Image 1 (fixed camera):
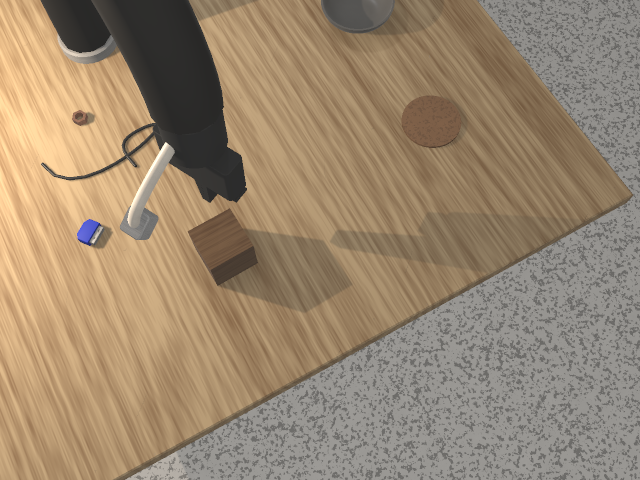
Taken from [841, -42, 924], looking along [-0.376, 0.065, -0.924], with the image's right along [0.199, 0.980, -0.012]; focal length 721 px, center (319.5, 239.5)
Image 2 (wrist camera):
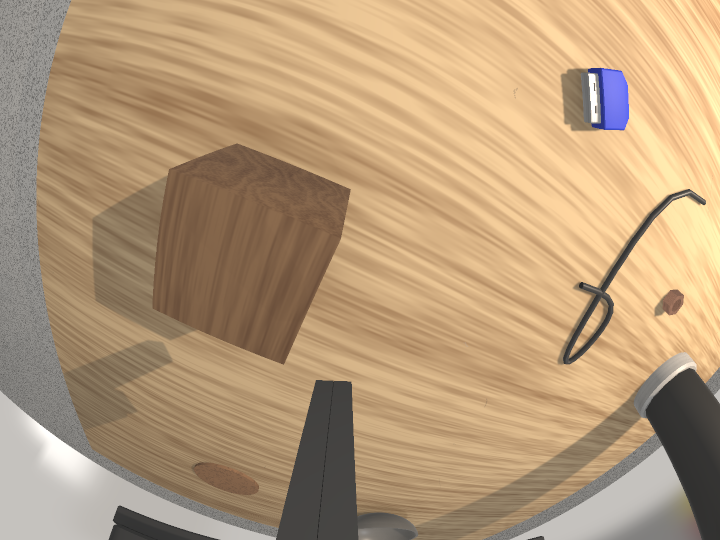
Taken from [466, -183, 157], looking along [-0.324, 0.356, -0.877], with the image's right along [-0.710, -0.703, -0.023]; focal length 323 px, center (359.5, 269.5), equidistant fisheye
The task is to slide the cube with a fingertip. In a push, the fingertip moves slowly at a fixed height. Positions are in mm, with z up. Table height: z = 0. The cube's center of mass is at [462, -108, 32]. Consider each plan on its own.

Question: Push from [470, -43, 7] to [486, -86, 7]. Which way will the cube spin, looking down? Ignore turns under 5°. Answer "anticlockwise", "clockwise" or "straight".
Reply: clockwise

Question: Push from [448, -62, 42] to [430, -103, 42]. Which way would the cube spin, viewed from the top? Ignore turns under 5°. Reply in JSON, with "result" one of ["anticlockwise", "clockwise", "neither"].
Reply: {"result": "anticlockwise"}

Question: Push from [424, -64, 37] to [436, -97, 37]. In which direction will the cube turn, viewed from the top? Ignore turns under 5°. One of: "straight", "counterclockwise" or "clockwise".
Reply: counterclockwise

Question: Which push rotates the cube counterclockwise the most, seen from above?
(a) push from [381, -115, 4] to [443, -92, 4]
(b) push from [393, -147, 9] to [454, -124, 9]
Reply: (b)

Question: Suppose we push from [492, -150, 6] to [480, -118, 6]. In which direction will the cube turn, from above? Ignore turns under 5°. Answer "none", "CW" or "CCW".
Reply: CCW

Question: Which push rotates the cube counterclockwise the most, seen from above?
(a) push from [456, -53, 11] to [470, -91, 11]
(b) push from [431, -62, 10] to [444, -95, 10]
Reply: (b)

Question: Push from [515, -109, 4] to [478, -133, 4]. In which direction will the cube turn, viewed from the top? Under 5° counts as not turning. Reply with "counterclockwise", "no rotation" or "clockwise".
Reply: clockwise

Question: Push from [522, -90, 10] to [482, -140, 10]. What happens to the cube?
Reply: It slides, and turns clockwise by about 40° (seen from above).

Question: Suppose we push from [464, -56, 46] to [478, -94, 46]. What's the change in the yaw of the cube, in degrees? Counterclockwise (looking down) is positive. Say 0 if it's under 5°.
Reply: -27
